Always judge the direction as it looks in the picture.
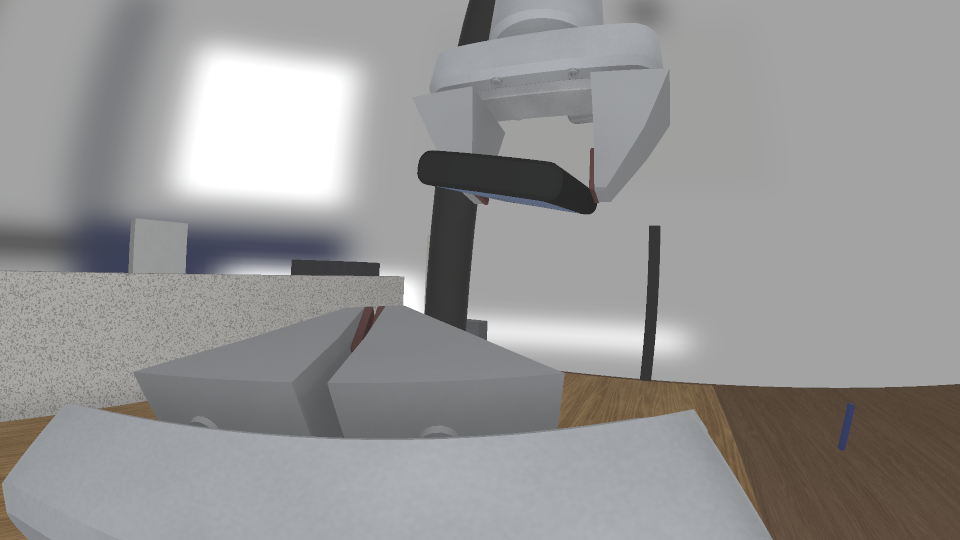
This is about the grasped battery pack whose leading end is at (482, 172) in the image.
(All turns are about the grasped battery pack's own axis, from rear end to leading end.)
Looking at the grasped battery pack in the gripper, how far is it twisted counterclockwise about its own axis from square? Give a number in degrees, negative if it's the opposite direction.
-10
